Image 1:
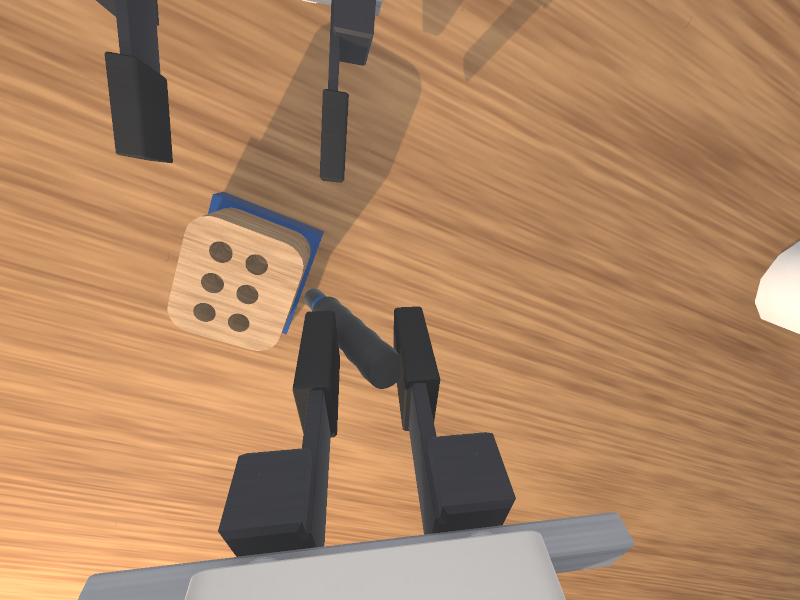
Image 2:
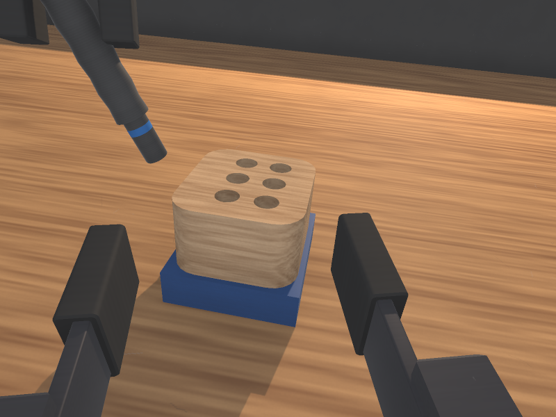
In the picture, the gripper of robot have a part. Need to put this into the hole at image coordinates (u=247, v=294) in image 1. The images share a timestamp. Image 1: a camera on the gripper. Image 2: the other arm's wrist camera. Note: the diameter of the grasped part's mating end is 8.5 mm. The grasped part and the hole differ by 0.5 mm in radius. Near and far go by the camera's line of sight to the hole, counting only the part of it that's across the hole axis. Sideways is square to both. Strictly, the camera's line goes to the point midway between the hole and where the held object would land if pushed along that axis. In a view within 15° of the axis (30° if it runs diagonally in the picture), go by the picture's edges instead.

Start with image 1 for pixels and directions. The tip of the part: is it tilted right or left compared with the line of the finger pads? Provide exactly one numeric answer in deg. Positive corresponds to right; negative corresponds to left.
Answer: -24

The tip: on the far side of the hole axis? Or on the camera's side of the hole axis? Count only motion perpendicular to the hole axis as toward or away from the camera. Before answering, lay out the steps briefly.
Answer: Image 1: tip at (313, 297), hole at (247, 294)
Image 2: tip at (157, 157), hole at (237, 178)
Let g be the gap along the axis, d the offset away from image 1's camera, and s the offset to the right in image 1
s ≈ 25.2 mm
In image 1 it looks -14.6 mm out along the axis: 0.44 g + 0.89 d - 0.15 s = -14.6
In image 2 it looks 6.9 mm out along the axis: 0.89 g + 0.42 d + 0.18 s = 6.9
Solving: g = 10.9 mm, d = -17.6 mm
Answer: camera's side

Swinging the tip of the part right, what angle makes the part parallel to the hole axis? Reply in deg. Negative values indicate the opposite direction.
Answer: 20
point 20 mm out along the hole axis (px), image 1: (233, 312)
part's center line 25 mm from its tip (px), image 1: (333, 317)
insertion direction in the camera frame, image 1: [-0.13, -0.37, 0.92]
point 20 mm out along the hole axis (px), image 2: (238, 131)
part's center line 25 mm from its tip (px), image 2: (120, 96)
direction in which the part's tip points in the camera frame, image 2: [0.32, 0.76, 0.57]
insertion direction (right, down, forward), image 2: [-0.07, 0.85, 0.52]
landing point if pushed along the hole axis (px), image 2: (159, 183)
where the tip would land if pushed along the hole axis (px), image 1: (315, 288)
